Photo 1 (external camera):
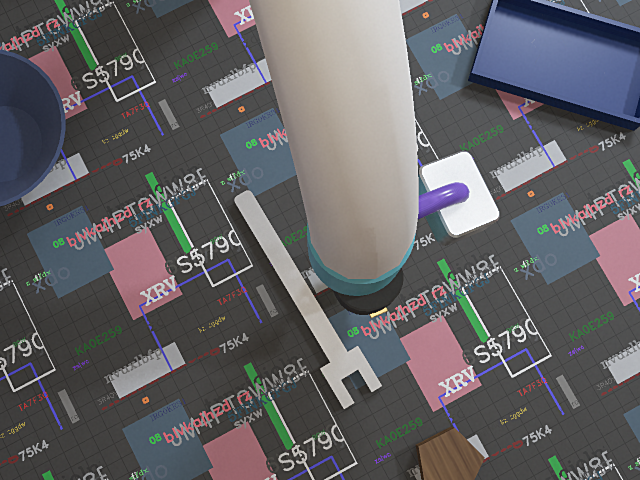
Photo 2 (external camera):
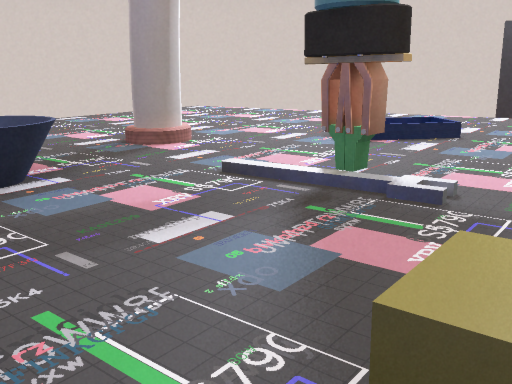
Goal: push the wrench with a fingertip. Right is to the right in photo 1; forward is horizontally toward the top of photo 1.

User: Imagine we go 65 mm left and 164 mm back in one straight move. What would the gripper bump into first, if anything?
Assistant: The wrench
